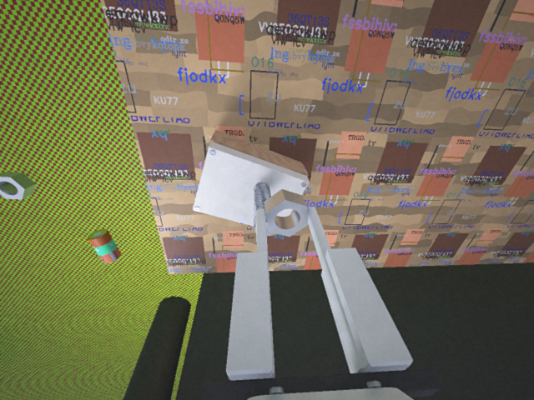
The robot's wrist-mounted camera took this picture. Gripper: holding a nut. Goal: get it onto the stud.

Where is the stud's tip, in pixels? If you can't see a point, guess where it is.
(264, 229)
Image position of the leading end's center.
(284, 207)
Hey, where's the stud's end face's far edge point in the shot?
(265, 236)
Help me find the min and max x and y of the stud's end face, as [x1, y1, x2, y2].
[254, 222, 274, 236]
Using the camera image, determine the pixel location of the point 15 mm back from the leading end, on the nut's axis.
(287, 217)
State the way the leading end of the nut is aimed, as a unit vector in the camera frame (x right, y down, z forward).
[-0.09, -0.53, 0.84]
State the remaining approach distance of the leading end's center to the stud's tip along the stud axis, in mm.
2.8 mm
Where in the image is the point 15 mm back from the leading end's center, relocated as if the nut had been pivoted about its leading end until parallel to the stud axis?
(286, 218)
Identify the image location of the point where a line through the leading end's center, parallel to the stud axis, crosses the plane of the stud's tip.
(283, 205)
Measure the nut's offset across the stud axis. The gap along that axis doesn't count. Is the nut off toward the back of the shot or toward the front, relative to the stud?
Toward the front
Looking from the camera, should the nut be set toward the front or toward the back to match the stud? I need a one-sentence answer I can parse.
It should be set toward the back.
